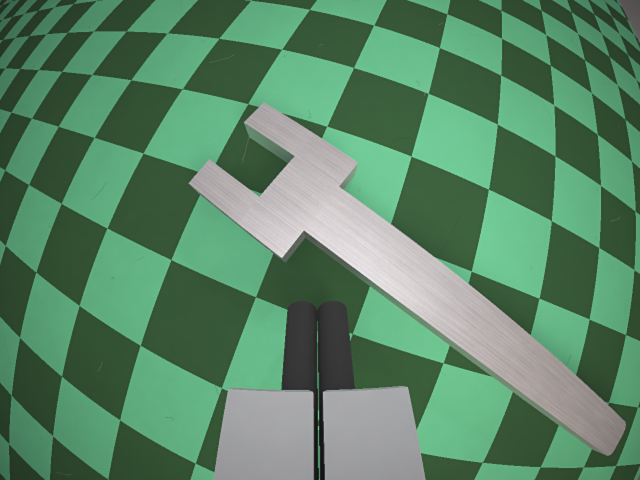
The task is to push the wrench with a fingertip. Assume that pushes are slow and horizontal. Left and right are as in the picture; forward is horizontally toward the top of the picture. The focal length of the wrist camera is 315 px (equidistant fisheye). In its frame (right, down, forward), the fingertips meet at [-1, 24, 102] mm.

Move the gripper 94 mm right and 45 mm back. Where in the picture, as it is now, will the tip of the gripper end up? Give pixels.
[545, 406]

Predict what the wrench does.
It slides along with almost no turn.
